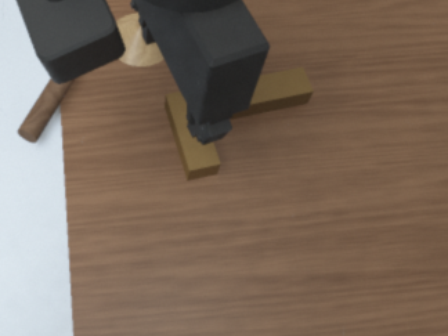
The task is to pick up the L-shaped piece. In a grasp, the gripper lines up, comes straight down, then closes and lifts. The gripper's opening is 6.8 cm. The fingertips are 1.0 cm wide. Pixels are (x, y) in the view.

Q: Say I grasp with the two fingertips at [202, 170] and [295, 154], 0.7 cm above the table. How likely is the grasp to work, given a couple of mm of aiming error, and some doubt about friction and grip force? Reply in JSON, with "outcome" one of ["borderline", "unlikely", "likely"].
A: {"outcome": "unlikely"}
